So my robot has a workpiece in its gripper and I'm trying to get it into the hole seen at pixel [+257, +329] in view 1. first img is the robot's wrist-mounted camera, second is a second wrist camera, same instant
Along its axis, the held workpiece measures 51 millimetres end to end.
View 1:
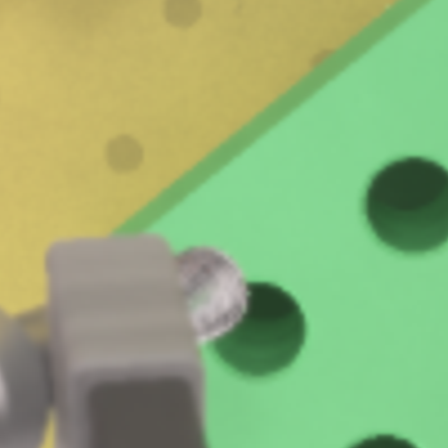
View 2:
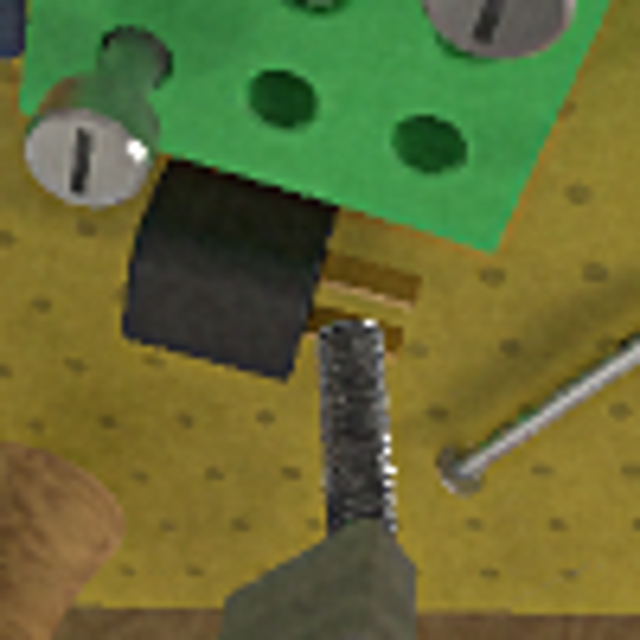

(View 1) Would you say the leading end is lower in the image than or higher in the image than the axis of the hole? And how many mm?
Higher, 8 mm

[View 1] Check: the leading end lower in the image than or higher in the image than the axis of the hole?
Higher

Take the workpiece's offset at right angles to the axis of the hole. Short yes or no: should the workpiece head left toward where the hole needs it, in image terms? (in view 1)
No

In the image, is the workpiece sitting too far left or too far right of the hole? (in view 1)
Left

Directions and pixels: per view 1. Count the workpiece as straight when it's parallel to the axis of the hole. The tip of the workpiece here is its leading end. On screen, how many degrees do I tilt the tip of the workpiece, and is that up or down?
2°, down

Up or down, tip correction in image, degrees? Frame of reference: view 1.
Down 2°

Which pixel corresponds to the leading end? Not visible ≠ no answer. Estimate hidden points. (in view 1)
(207,289)

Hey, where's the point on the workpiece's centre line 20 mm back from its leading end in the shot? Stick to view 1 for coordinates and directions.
(103,332)

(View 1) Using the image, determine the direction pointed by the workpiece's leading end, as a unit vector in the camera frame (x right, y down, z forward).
[0.52, -0.11, 0.85]

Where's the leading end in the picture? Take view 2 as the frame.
(349,333)

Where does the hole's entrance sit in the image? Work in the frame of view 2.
(426,147)

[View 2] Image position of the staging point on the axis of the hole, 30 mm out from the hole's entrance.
(379,318)

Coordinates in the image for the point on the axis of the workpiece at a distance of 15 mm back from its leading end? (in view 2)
(356,452)

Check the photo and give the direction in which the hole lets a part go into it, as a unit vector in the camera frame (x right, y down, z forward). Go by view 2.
[0.15, -0.84, 0.52]

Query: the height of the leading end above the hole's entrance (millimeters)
26 mm

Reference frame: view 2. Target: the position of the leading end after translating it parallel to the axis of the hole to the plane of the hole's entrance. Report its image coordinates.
(391,188)

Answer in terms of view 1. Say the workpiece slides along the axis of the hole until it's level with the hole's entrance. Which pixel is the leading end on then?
(219,245)
